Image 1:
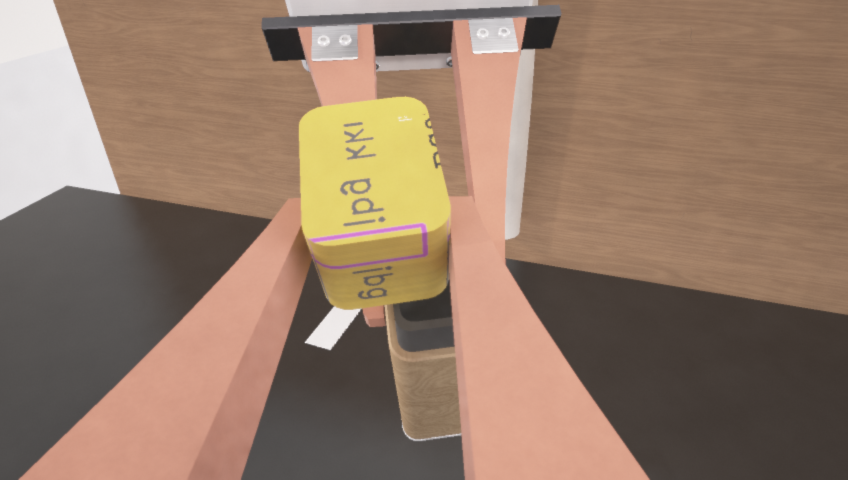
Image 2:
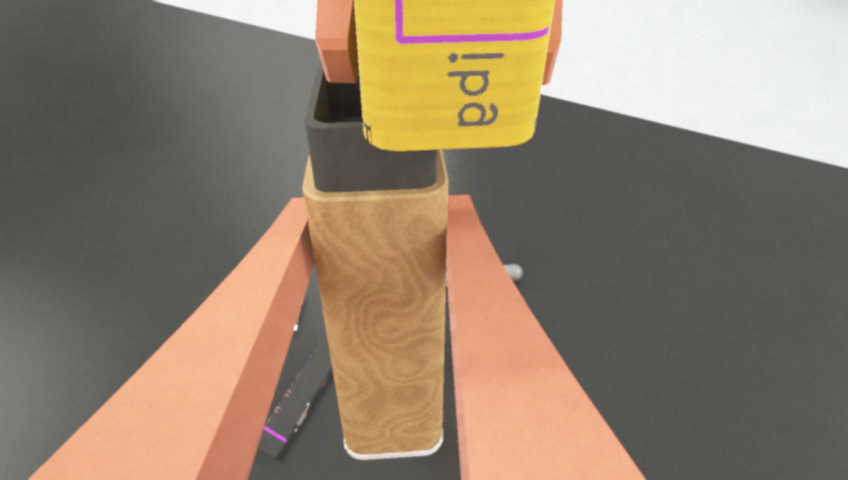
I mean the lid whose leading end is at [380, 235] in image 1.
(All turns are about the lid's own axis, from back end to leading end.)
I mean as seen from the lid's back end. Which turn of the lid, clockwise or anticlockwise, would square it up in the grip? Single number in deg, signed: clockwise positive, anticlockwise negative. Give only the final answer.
9
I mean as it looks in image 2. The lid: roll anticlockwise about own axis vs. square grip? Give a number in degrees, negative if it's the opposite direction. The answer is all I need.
9
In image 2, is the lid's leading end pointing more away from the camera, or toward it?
Away
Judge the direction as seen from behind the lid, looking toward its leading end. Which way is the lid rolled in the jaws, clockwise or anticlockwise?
Anticlockwise
